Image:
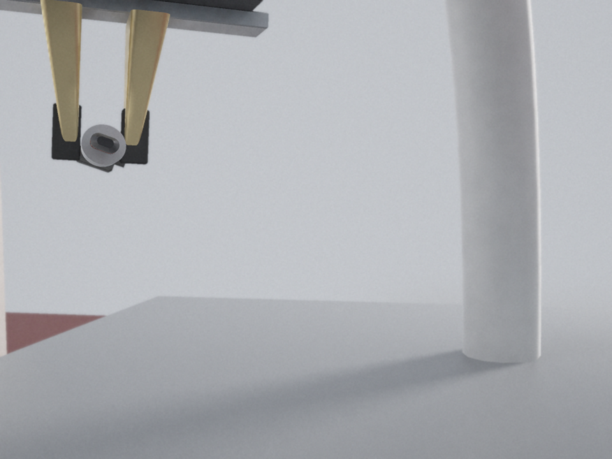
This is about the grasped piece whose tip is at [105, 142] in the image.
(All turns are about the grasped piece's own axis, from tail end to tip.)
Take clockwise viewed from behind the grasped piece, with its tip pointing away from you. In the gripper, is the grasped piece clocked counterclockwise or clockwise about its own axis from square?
counterclockwise
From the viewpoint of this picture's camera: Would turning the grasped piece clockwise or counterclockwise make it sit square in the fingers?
counterclockwise
